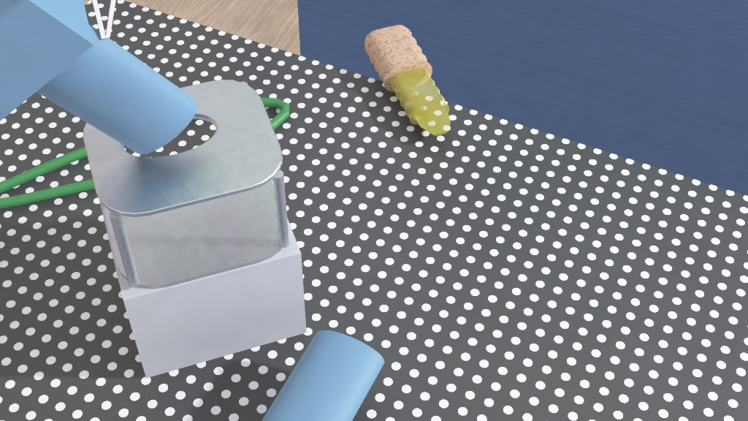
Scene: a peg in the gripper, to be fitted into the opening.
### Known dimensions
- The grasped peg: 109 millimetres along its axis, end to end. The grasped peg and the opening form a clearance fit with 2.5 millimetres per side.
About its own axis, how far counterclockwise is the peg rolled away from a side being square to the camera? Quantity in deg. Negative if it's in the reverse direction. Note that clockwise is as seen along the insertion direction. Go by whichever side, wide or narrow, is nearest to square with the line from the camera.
-28.8
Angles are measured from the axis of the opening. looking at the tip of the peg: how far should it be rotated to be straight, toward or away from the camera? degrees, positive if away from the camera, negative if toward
-4.4°
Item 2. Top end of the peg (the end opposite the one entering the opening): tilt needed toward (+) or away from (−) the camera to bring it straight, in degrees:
-4.4°
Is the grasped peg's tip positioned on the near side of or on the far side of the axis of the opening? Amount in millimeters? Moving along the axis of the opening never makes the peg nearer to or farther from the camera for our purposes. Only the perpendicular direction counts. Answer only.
Near side, 7 mm
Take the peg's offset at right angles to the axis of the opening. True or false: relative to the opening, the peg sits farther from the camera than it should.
False
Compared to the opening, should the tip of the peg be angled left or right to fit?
Left.
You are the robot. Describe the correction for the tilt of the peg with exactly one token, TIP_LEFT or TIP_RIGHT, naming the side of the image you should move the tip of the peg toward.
TIP_LEFT
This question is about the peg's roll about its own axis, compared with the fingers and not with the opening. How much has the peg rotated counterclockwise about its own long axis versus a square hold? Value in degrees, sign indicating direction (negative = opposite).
-0.6
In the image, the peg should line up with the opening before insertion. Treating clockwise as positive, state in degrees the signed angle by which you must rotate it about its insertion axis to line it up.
-2.3°
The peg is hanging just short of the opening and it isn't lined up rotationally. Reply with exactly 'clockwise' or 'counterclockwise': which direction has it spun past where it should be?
clockwise
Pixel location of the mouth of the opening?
(169, 135)
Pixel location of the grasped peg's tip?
(167, 127)
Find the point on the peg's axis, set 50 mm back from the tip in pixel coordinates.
(84, 72)
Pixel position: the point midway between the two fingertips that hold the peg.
(19, 54)
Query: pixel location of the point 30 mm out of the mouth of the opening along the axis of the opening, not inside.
(160, 86)
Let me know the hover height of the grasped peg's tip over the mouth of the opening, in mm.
12 mm
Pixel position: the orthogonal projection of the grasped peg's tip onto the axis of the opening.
(166, 116)
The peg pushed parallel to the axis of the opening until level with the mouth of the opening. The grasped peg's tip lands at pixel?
(170, 145)
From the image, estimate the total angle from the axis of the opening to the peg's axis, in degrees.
34.9 degrees
